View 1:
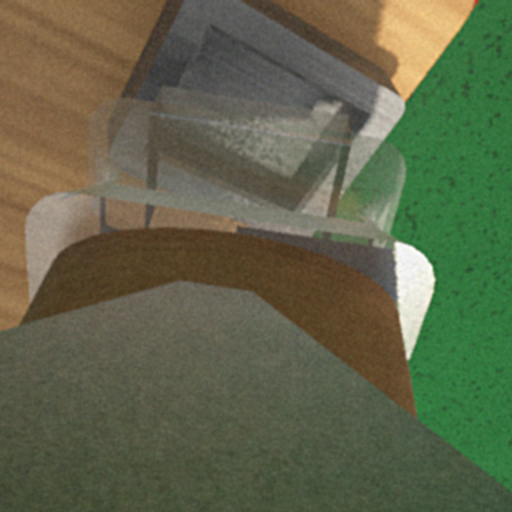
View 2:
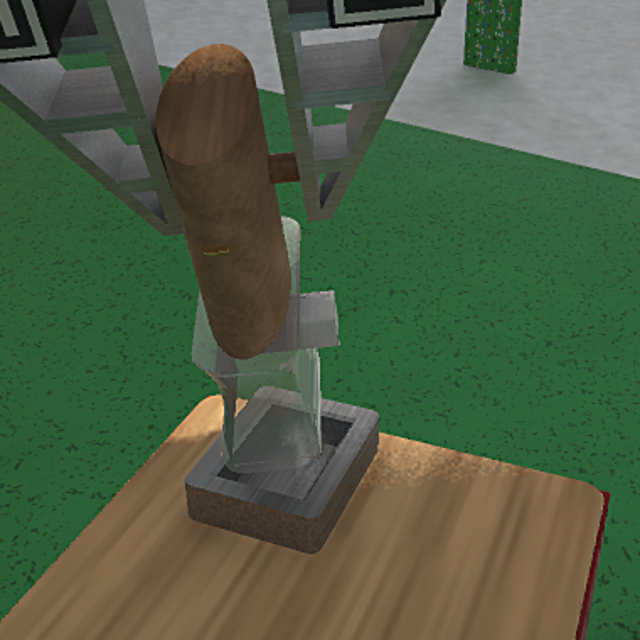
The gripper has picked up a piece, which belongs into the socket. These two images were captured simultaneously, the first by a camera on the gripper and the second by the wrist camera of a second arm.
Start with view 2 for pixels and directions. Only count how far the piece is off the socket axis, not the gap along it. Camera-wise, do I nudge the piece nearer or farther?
farther
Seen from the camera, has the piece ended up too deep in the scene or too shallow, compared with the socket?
Too shallow
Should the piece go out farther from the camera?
Yes
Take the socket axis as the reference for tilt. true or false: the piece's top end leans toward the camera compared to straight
true
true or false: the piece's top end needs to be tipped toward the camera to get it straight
false
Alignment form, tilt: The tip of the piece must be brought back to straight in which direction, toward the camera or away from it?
The tip must be brought back 12° toward the camera.
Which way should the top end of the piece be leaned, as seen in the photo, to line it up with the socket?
Right
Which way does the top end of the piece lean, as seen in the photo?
Left
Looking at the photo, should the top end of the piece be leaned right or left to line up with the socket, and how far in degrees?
Right, 7°
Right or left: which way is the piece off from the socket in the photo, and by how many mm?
Left, 1.6 mm
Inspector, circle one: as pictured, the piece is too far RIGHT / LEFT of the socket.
Left
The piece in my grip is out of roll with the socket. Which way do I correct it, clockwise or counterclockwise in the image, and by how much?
Clockwise, by 23°.
